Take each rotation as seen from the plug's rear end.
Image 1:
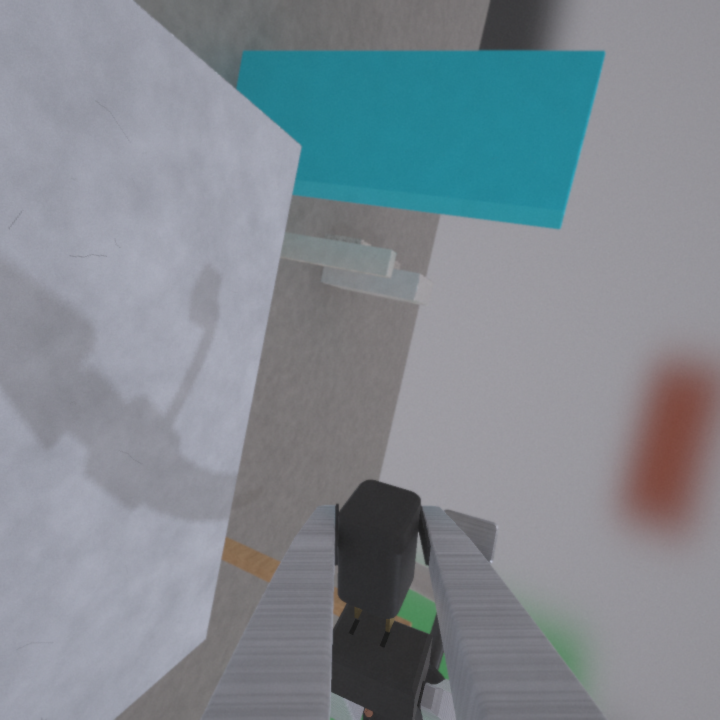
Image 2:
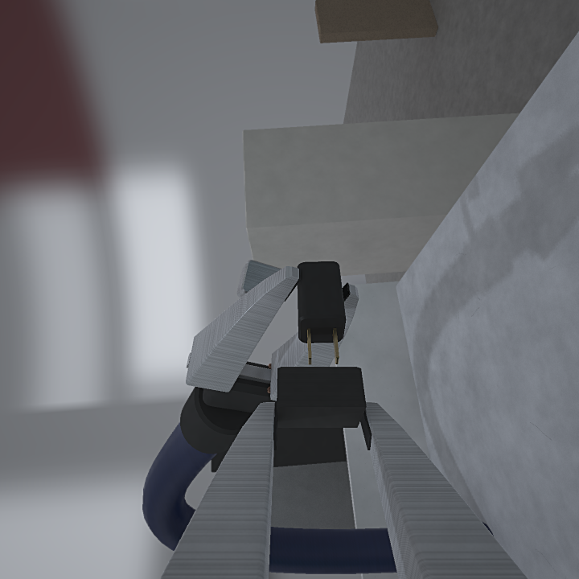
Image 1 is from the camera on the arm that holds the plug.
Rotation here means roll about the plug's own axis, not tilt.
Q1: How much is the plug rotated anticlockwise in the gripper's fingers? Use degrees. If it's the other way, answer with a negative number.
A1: -26.4

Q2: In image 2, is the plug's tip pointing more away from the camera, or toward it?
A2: toward
